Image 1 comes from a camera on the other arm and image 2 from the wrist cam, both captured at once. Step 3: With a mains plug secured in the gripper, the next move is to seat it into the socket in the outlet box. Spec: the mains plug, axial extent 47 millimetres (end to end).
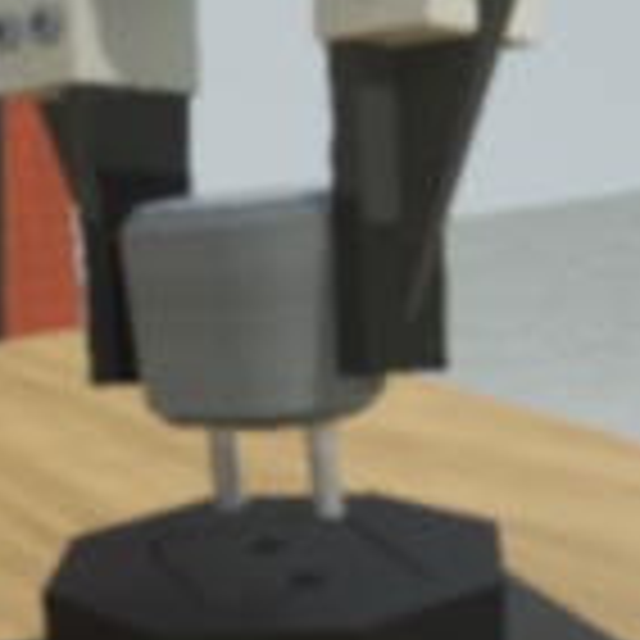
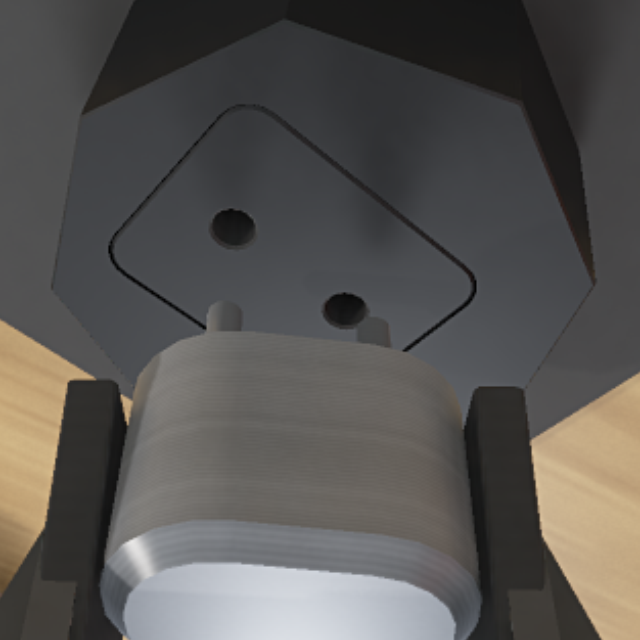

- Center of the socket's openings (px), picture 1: [282, 561]
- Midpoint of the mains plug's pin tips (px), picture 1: [279, 514]
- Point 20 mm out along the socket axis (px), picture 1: [275, 429]
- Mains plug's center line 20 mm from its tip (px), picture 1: [262, 381]
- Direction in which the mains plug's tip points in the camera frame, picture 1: [0.14, 0.95, 0.28]
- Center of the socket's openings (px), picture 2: [291, 271]
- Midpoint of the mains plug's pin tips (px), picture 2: [299, 319]
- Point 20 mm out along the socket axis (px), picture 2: [271, 376]
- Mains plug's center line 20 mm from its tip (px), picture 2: [296, 433]
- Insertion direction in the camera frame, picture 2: [0.11, -0.73, 0.67]
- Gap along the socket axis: 6.4 mm
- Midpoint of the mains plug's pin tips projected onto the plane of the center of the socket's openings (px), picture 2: [305, 287]
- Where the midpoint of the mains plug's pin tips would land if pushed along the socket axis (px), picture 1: [281, 555]
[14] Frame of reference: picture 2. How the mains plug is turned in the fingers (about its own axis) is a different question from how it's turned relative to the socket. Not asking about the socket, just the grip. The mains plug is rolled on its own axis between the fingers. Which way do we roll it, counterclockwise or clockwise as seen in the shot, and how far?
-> Counterclockwise, 6°
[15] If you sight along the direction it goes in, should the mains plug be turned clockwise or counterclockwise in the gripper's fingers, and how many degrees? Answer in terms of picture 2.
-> Counterclockwise, 6 degrees
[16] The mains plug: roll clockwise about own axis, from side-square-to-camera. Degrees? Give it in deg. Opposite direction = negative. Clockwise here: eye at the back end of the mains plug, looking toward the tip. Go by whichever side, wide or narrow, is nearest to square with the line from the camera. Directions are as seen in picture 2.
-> 6
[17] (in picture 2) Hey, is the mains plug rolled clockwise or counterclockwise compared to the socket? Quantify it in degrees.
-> Counterclockwise, 32°
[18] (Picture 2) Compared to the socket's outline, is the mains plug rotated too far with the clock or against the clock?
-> against
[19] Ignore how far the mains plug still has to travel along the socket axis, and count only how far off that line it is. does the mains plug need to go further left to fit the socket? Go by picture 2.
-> yes
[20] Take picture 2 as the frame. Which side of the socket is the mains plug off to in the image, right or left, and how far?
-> Right, 2.2 mm
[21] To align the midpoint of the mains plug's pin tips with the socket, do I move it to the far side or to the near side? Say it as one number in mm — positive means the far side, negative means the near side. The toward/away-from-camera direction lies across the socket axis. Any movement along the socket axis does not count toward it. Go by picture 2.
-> -2.3
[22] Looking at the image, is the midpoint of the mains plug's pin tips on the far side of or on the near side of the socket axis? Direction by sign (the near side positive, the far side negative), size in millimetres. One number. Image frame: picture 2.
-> -2.3
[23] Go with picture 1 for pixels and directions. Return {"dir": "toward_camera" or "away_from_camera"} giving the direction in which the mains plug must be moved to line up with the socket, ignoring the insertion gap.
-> {"dir": "toward_camera"}
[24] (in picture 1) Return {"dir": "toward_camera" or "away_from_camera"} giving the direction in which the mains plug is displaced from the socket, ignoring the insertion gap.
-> {"dir": "away_from_camera"}
